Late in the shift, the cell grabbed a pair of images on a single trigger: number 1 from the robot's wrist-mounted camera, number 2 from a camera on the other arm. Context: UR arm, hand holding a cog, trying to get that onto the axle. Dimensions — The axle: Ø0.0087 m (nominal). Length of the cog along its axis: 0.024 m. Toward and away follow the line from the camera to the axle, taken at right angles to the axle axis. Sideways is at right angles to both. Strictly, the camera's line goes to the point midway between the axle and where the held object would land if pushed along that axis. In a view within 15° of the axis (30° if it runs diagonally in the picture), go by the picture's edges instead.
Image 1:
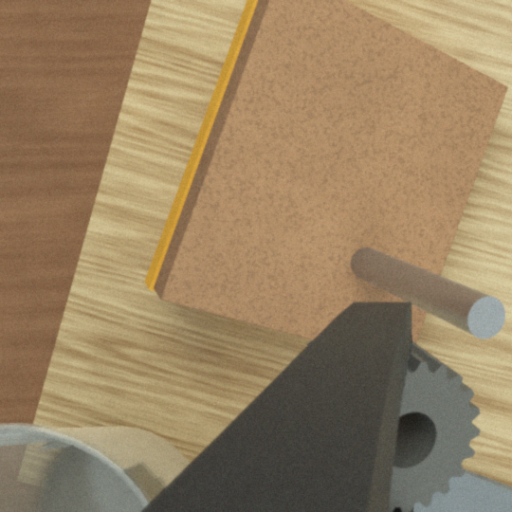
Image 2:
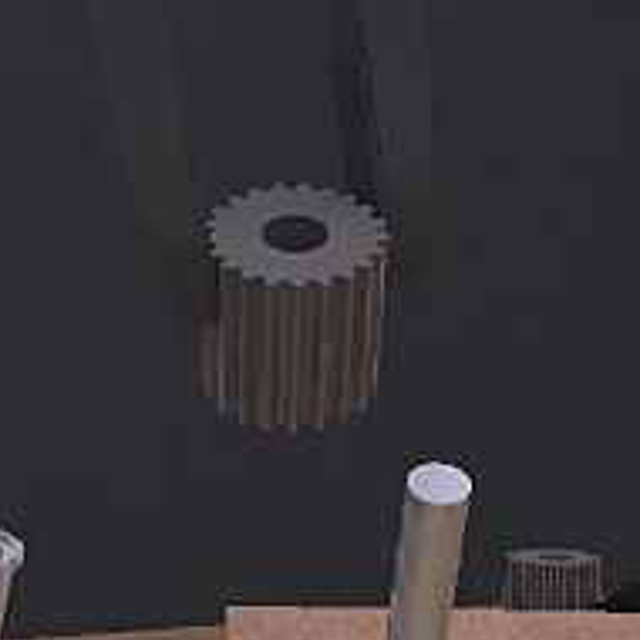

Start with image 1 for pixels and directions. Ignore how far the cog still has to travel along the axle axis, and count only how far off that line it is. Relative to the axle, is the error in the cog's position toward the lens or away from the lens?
Toward the lens
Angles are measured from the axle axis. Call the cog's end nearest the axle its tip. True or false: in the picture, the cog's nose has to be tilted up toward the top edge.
False
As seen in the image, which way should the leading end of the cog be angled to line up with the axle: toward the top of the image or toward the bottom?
bottom
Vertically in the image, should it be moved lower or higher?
Higher
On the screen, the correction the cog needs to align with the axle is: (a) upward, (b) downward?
(a) upward
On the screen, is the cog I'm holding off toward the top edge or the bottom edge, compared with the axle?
bottom
